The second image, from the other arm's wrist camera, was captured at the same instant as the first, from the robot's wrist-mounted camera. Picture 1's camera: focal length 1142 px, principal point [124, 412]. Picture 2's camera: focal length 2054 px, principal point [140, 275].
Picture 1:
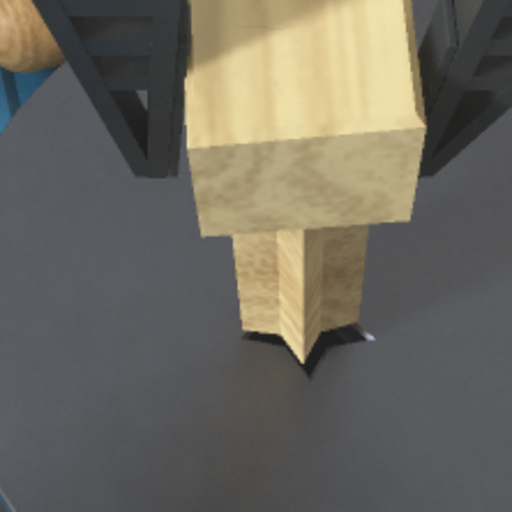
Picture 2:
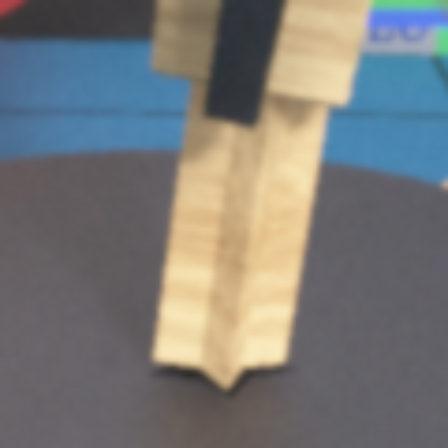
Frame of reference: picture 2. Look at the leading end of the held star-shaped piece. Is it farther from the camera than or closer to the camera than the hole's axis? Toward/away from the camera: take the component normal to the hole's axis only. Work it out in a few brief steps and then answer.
Picture 2: bottom at [216, 348], hole at [219, 362]
Picture 1: bottom at [299, 308], hole at [306, 320]
Let g be the gap along the axis, d the offset away from picture 2's camera, and s the offset to the right in picture 2
s ≈ -0.6 mm
In picture 2 it looks 1.8 mm out along the axis: 0.9 g + 0.43 d = 1.8
In picture 1 it looks -1.5 mm across the axis (right is positive): 0.91 d + 0.42 s = -1.5
Solving: g = 2.7 mm, d = -1.4 mm
So: Closer
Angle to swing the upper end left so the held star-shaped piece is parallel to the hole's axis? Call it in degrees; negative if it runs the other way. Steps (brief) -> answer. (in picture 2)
Bottom at [216, 348]
30 mm back along its center line: [244, 159]
If it were straight, that would be at [223, 142]
The difference has a component of 22.2 px right
At about 7.64 px/mm, that's 22.2 / 7.64 = 2.9 mm
Its upper end leans asin(2.9 / 30) = 6° that way, so its bottom points left
So: 6
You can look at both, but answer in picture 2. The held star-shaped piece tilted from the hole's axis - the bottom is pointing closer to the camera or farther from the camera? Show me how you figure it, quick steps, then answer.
If it were straight, the held star-shaped piece would be seen about 65° from end-on
It's seen about 56° from end-on
Its upper end leans 65 - 56 = 9° closer to the camera, so its bottom points farther from the camera
So: Farther
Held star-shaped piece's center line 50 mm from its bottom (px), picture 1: [298, 123]
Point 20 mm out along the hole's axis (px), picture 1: [325, 245]
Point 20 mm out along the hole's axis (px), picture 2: [224, 228]
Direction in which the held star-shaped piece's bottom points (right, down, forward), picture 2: [-0.10, 0.84, 0.54]
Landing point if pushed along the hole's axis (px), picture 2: [215, 366]
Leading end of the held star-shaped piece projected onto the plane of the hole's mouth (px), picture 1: [296, 318]
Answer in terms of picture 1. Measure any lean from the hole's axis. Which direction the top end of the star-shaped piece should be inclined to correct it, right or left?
It should be inclined to the right.
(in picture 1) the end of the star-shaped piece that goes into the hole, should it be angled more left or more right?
left
